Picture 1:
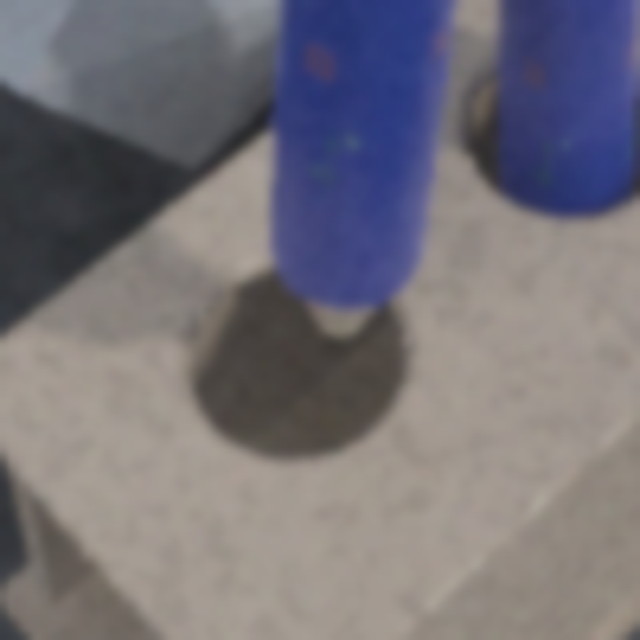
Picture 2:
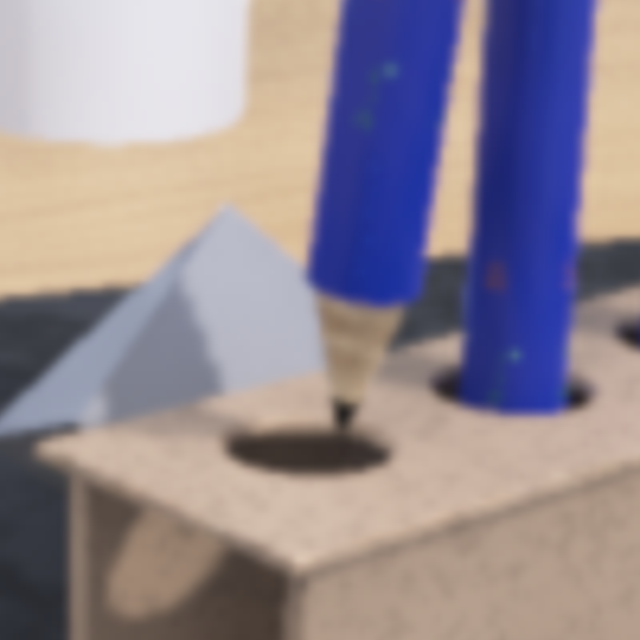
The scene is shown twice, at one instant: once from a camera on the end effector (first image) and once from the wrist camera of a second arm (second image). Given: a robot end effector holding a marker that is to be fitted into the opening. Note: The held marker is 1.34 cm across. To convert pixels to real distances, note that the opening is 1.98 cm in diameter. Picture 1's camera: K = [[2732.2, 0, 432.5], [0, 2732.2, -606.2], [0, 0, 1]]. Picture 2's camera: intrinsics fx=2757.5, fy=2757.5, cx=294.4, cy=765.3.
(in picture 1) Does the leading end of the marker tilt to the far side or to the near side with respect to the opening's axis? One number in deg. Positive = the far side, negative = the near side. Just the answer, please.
5
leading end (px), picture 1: x=337, y=338
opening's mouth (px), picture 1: x=296, y=351
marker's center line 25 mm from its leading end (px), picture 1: x=350, y=197
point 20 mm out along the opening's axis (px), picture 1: x=283, y=224
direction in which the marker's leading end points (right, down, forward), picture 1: [-0.07, 0.71, 0.70]
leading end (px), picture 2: x=341, y=430
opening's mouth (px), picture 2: x=308, y=444
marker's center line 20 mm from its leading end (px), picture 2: x=364, y=270
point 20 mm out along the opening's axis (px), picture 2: x=314, y=279
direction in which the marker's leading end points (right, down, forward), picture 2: [-0.12, 0.85, 0.52]
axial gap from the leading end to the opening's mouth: 1.8 mm
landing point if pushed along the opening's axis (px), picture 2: x=340, y=445
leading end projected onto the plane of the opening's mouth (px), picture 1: x=338, y=349

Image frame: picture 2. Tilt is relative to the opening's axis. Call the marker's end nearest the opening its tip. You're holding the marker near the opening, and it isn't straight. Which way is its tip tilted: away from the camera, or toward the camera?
away

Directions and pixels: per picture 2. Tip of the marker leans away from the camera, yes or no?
Yes
